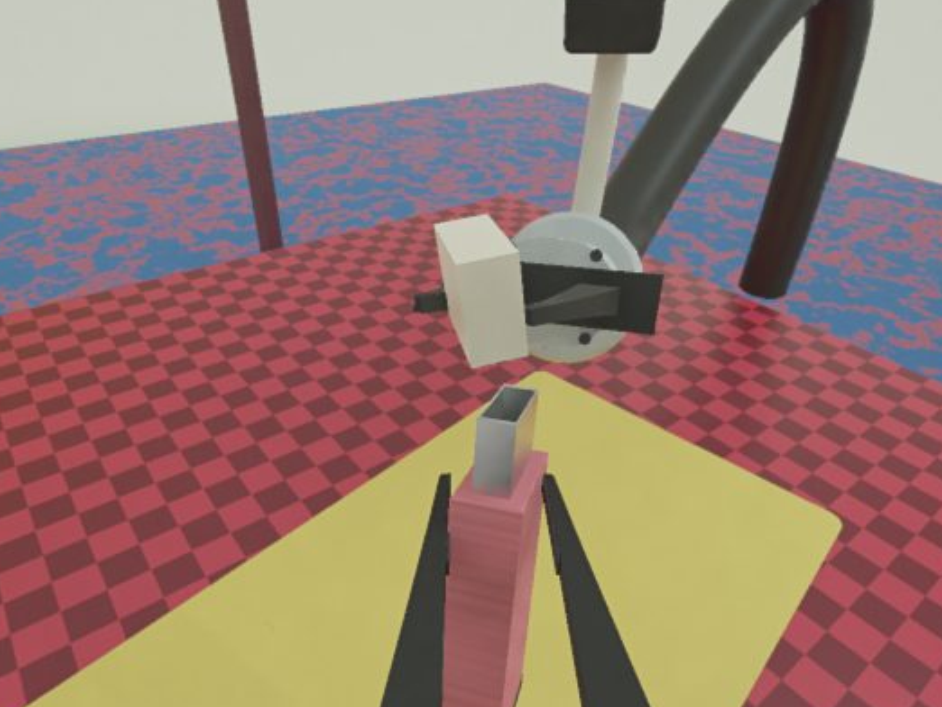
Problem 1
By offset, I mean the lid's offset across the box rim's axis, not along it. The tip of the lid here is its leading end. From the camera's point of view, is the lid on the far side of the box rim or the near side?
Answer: The far side
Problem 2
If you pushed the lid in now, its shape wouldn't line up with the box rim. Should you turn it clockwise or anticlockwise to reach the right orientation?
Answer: Turn it clockwise.
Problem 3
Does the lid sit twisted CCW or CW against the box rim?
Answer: It sits twisted 28° CCW.
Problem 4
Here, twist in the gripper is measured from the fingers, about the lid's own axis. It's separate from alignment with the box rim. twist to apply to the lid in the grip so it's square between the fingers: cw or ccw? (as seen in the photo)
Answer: cw
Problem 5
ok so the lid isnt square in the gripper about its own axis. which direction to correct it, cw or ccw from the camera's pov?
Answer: cw
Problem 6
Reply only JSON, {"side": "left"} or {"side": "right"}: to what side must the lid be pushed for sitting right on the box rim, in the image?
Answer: {"side": "right"}
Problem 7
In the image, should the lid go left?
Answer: No
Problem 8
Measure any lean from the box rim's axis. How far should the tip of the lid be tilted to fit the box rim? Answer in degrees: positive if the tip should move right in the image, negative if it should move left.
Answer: -10°
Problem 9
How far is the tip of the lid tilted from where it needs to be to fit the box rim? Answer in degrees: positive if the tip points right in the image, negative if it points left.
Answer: +10°
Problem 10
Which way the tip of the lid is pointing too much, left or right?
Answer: It points too much to the right.
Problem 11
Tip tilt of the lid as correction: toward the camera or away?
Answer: As correction, the tip should be tilted 13° toward the camera.
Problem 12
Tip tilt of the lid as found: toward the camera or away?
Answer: As found, the tip is tilted 13° away from the camera.
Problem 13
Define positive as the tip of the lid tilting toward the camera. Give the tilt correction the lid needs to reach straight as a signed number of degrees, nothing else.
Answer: 13
